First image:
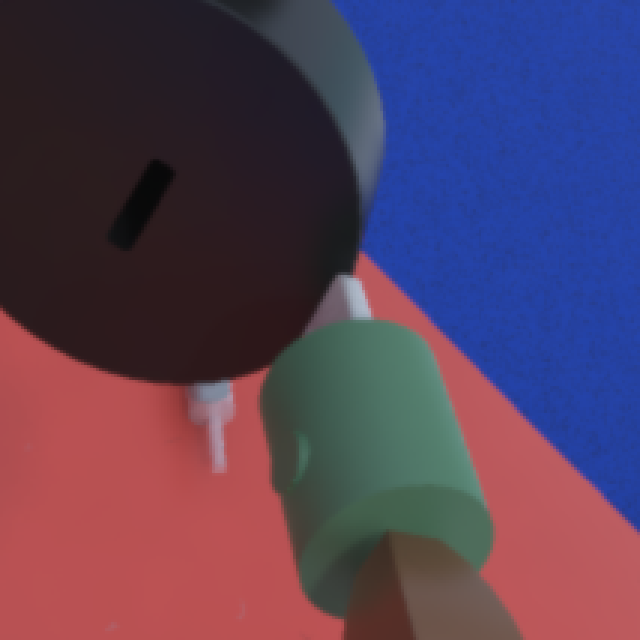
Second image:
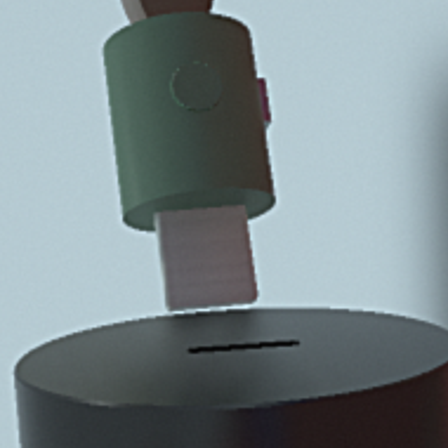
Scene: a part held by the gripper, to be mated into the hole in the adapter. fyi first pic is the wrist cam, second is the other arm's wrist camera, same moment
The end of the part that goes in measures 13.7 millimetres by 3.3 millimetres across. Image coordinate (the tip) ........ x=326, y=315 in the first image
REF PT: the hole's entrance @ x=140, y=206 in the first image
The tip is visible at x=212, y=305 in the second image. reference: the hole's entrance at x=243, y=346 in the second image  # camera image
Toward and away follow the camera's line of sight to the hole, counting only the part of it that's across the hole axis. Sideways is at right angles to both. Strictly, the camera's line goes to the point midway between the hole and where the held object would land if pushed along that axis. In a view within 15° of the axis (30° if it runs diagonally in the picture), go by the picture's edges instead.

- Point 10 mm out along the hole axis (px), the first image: x=118, y=245
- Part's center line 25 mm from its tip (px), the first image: x=367, y=453
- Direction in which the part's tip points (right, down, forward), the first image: [-0.25, -0.75, 0.61]
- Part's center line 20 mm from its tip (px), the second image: x=195, y=176
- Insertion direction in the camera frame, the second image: [0.05, 0.99, 0.15]
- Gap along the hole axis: 0.8 mm
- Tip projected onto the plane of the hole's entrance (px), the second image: x=212, y=310
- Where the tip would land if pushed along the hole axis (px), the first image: x=327, y=312

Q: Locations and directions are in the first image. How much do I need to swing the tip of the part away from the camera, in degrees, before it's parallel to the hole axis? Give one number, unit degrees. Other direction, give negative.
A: 1

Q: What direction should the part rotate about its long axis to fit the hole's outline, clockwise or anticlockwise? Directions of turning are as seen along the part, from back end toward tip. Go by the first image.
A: Clockwise

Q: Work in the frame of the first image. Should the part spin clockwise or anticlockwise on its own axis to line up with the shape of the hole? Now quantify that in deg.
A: 6° clockwise

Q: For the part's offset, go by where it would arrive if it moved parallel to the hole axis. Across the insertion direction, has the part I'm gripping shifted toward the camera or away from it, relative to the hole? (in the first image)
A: It has shifted away from the camera.

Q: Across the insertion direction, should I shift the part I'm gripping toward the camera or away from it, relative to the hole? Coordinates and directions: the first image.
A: I should shift it toward the camera.

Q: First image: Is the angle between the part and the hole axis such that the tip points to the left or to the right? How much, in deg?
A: 21° left

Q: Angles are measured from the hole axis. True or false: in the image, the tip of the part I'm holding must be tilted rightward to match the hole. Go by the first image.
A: True

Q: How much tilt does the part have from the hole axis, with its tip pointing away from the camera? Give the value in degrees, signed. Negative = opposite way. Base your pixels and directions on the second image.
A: -21

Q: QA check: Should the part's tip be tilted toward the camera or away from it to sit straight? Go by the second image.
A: The tip should be tilted 21° away from the camera.
